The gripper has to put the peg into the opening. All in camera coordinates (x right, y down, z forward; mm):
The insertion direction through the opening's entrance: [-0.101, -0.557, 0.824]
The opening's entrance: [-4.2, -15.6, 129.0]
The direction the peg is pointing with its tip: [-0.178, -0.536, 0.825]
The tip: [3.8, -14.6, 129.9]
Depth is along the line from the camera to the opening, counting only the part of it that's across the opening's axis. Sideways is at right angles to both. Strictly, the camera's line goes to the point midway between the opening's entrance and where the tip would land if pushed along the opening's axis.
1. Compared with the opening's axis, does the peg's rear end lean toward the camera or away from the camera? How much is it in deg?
0°

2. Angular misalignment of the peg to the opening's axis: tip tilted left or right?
left

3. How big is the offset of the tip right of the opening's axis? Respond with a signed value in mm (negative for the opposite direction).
+7.6

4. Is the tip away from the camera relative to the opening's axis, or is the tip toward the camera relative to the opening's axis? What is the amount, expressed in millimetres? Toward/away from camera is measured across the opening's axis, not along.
2.9 mm away
